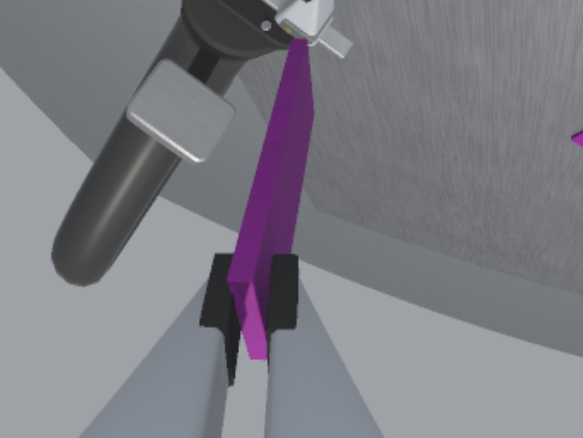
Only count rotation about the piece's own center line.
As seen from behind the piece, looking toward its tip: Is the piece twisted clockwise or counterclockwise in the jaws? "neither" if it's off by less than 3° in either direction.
counterclockwise
